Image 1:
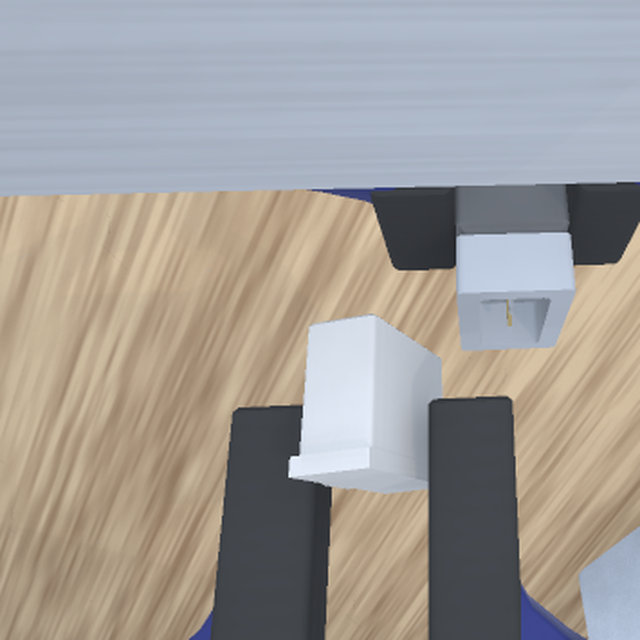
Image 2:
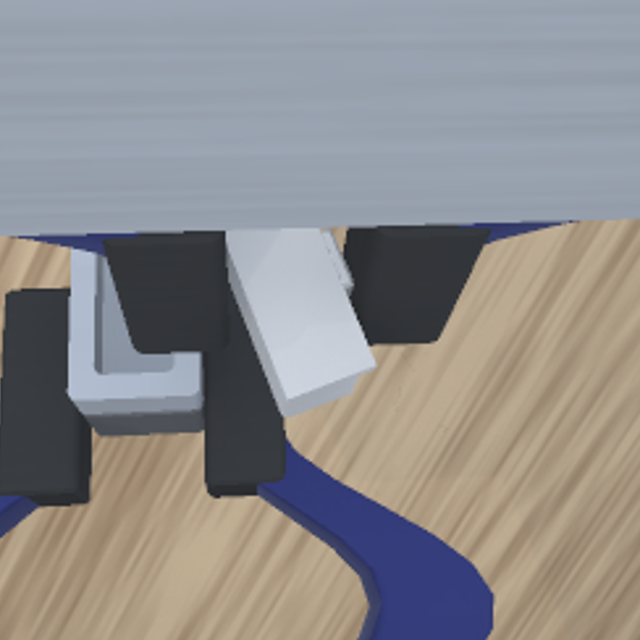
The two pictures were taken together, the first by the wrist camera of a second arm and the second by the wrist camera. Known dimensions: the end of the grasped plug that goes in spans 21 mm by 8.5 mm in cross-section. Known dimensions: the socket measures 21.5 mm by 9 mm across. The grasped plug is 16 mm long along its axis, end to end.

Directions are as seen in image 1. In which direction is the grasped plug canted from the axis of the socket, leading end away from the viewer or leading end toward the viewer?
away

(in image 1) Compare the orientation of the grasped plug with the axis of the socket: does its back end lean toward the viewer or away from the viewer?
toward

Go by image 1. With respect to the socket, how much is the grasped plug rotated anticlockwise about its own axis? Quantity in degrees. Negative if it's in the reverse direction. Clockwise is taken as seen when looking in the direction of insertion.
19

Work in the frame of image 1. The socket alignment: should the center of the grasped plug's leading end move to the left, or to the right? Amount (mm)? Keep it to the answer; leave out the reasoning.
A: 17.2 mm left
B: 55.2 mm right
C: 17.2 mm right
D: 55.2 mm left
C

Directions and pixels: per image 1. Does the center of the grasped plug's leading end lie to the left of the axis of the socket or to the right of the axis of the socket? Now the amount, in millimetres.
17.2 mm left

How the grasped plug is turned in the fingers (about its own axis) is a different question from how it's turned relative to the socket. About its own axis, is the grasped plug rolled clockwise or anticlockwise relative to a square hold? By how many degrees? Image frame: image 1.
19° anticlockwise

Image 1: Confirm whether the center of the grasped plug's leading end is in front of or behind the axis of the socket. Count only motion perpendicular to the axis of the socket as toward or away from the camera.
in front

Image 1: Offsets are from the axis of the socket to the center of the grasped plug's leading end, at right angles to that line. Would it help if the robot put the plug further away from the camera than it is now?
Yes

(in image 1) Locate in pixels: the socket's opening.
(512, 323)

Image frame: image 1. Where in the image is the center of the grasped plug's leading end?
(381, 342)

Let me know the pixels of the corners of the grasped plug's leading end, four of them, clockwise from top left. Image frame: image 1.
(306, 323), (374, 312), (443, 358), (386, 366)

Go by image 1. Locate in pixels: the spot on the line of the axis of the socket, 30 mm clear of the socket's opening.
(524, 569)

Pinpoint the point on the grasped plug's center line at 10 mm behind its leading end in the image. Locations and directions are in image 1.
(379, 424)

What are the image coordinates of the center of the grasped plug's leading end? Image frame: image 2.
(284, 319)

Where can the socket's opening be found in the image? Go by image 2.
(134, 282)

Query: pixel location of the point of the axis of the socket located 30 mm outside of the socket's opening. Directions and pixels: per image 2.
(98, 170)

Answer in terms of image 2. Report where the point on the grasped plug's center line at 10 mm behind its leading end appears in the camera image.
(286, 293)

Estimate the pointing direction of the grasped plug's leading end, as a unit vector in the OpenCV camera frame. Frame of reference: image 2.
[-0.06, 0.31, 0.95]

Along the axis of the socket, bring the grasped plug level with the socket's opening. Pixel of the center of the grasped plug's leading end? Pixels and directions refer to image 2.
(283, 328)

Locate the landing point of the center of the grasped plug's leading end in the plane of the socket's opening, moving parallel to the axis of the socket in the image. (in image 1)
(382, 314)

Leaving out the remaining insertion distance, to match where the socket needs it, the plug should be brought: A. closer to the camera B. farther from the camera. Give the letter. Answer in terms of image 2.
B
